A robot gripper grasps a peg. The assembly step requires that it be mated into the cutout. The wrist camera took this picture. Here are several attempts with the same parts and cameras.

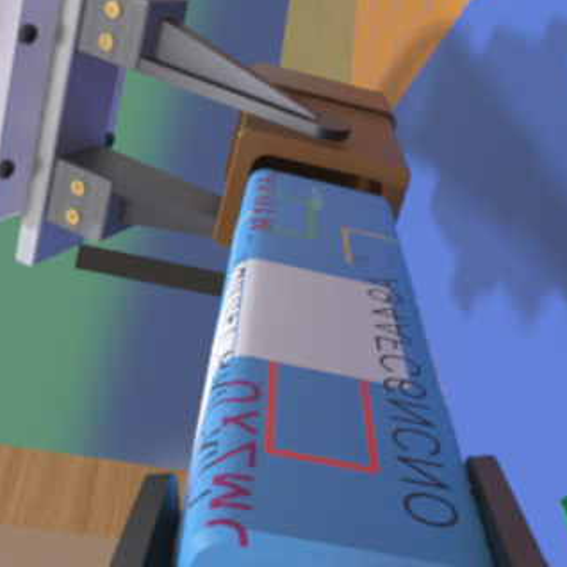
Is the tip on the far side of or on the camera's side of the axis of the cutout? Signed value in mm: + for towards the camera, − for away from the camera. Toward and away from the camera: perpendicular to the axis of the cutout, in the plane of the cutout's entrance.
0.1

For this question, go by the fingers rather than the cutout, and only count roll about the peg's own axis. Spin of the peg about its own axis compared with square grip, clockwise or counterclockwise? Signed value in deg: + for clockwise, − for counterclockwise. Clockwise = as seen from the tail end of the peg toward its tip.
17

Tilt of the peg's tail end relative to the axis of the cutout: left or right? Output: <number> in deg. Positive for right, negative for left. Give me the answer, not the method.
0

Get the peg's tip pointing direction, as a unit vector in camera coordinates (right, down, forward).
[-0.07, -0.29, 0.96]

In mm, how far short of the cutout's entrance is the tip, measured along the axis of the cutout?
9.2 mm

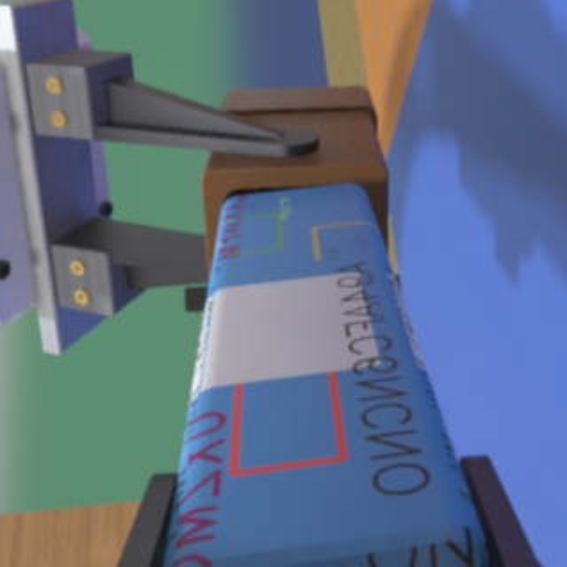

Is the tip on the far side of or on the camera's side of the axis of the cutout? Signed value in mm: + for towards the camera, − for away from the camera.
0.0

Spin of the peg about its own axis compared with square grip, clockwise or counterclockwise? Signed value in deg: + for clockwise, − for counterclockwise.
-4

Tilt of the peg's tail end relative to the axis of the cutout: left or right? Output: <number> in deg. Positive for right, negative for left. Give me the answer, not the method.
2

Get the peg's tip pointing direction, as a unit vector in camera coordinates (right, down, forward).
[-0.10, -0.27, 0.96]

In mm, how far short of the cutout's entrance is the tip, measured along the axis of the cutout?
0.9 mm

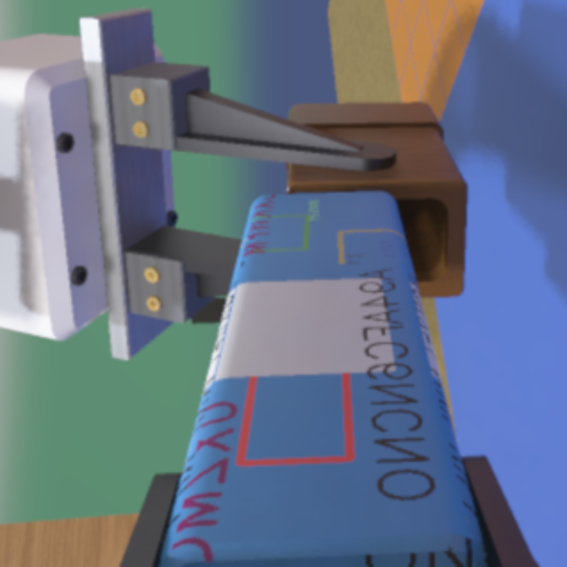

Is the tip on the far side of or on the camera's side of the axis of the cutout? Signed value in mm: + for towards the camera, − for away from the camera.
4.4

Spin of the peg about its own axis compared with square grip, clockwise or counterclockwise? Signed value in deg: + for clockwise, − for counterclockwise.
0

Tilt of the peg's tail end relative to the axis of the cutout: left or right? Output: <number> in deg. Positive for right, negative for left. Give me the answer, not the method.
-1

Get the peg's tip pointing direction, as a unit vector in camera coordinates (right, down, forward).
[-0.04, -0.26, 0.97]

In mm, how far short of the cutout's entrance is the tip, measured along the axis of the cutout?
3.2 mm

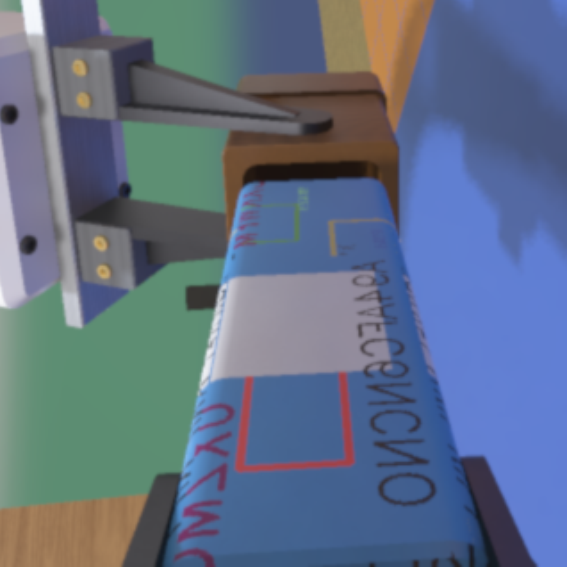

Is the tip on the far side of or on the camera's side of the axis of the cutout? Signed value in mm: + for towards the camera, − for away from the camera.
0.0

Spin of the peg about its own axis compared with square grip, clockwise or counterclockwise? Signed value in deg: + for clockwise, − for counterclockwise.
0

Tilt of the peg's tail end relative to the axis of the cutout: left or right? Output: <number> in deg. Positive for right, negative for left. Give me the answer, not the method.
0

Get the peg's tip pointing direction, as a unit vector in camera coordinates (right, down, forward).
[-0.06, -0.29, 0.95]

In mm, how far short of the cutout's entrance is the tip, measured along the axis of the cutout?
10.6 mm
